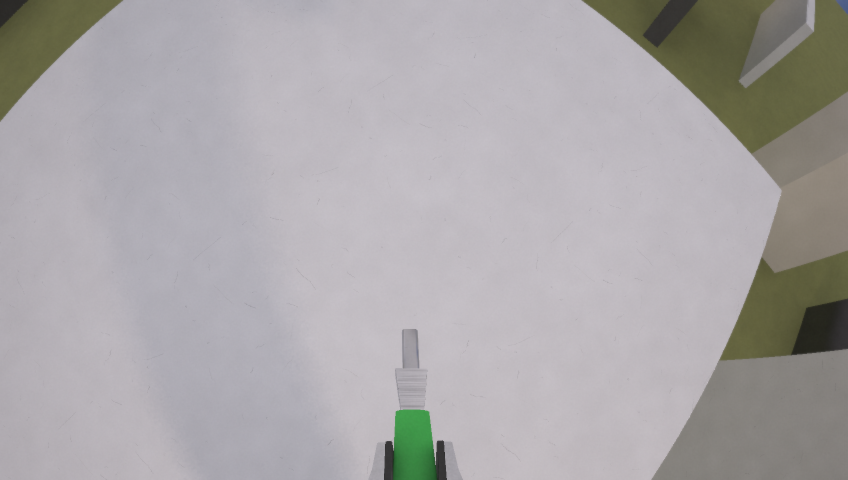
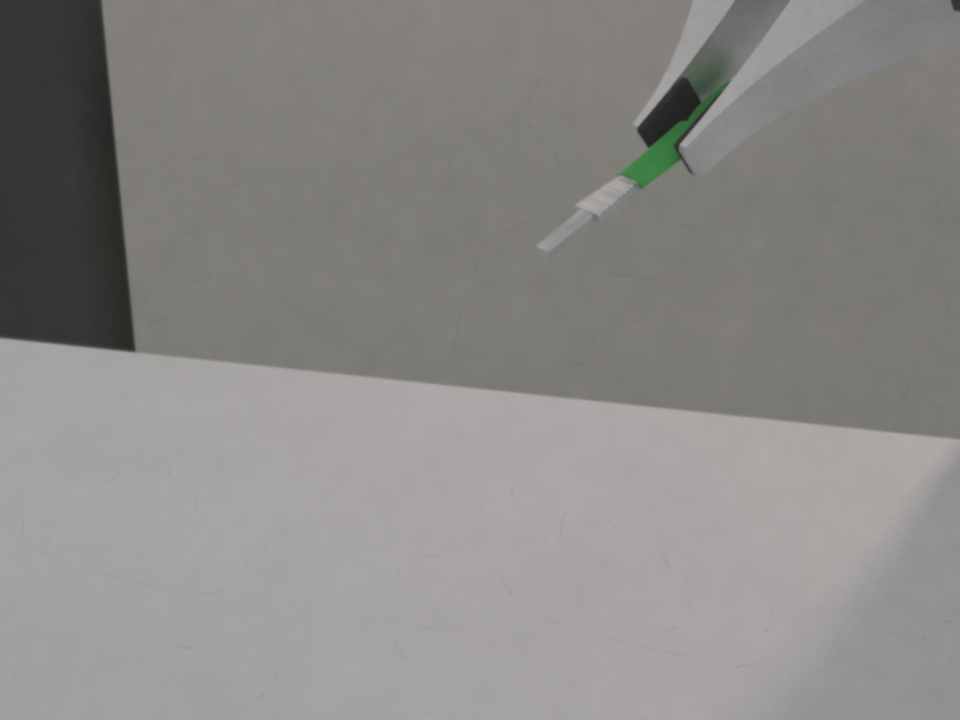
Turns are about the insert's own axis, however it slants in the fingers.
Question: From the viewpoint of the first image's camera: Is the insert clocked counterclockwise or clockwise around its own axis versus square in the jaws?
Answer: clockwise
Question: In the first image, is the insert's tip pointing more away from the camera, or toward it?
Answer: away
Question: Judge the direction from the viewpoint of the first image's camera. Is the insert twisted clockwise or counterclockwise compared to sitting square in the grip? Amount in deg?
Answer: clockwise, 6°
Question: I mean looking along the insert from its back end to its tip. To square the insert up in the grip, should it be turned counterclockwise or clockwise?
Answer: counterclockwise
